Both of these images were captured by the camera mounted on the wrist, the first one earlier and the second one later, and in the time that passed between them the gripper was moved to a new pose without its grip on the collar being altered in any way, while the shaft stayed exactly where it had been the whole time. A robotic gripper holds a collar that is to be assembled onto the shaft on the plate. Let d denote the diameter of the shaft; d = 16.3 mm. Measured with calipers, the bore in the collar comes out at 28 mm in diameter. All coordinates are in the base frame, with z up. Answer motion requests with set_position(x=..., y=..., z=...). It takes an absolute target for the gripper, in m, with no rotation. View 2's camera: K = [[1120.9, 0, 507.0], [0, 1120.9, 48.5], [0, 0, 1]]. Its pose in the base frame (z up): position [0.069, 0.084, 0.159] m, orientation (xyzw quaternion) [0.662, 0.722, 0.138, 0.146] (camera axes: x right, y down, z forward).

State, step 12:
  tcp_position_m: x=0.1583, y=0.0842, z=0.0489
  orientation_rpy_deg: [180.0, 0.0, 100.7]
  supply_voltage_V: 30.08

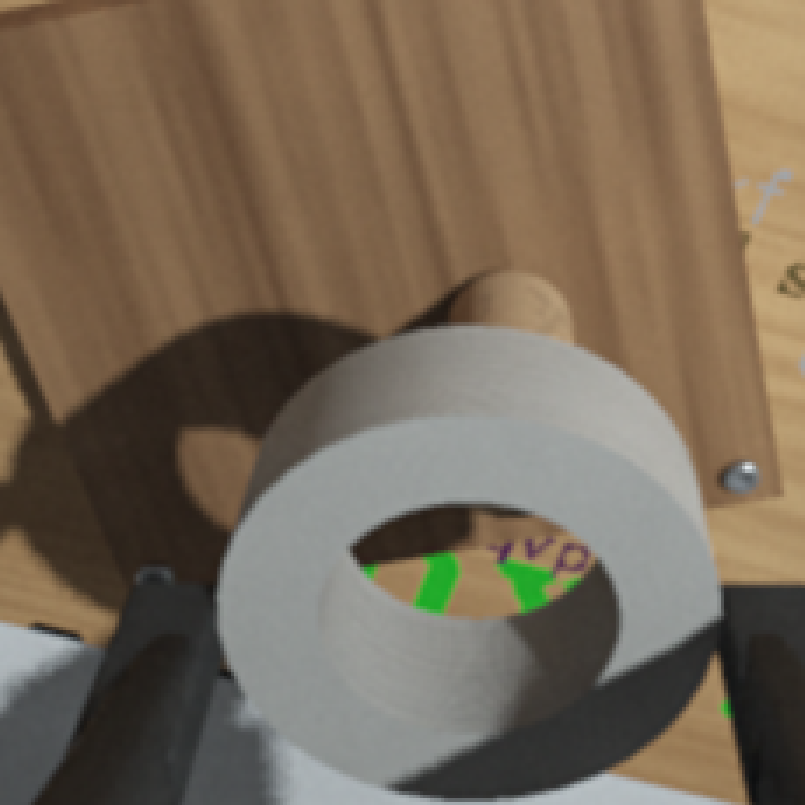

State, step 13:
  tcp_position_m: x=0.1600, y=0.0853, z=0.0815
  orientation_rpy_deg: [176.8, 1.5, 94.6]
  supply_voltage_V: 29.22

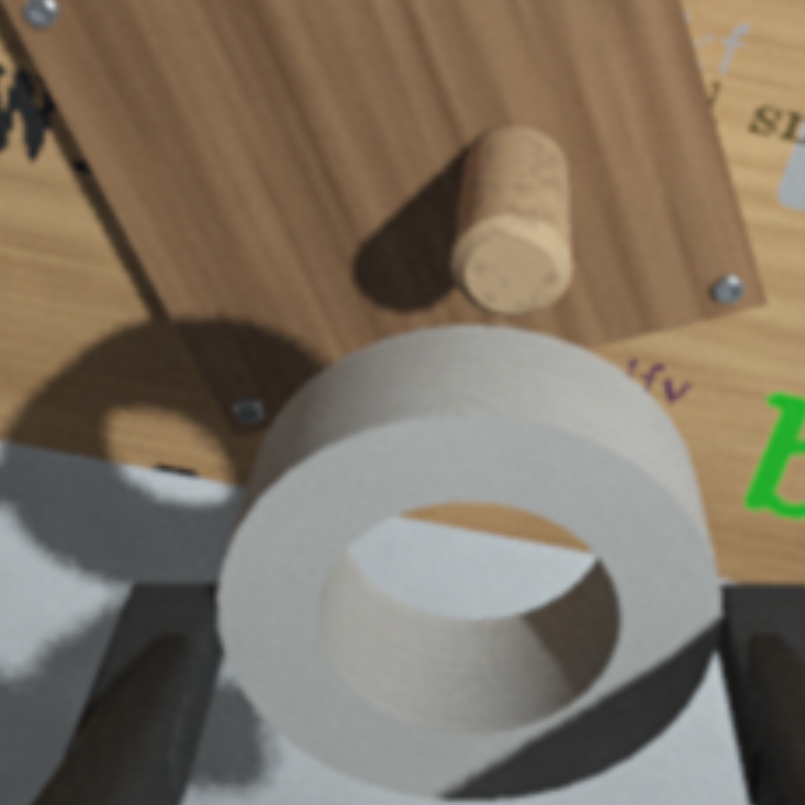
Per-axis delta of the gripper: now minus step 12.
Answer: x=0.0017, y=0.0011, z=0.0326
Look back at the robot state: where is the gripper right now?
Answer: x=0.1600, y=0.0853, z=0.0815
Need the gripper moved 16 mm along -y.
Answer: set_position(x=0.1600, y=0.0693, z=0.0815)
